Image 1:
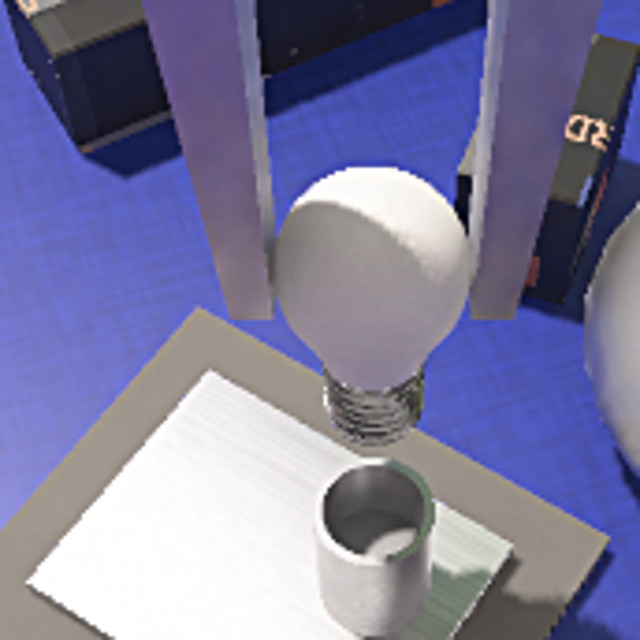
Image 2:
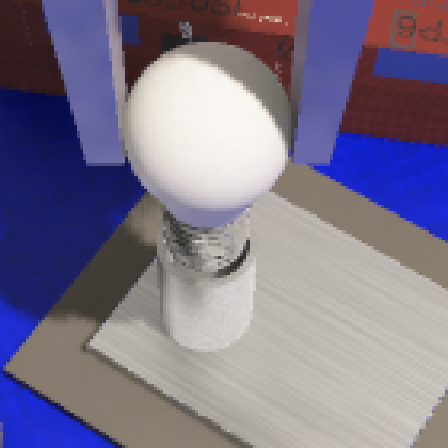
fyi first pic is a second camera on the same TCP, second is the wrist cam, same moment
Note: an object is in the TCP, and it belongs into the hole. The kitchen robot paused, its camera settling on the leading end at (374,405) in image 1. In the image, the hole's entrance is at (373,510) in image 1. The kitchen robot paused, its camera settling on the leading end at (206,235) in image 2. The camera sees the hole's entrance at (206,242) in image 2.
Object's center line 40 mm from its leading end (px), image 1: (370,207)
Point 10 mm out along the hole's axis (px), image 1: (373,476)
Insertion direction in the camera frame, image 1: [0.01, 0.43, 0.90]
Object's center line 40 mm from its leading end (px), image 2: (208,81)
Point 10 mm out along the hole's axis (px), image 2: (207,212)
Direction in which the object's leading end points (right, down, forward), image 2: [-0.01, 0.39, 0.92]
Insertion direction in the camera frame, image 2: [-0.01, 0.40, 0.91]
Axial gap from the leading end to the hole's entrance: 15.6 mm
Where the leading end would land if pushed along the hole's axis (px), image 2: (205,281)
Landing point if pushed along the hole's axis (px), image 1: (374,462)
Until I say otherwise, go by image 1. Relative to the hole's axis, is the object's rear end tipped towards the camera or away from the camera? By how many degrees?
Away, 1 deg
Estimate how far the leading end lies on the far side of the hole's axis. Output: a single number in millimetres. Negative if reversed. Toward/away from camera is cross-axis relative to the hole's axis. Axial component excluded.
+8.0
